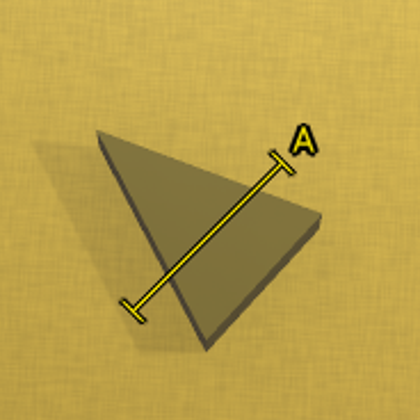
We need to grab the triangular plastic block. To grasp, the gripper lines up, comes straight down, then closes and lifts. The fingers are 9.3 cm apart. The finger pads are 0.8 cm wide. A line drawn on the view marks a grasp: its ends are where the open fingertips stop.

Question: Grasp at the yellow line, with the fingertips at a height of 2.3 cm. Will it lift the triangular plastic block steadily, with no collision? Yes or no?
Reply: Yes
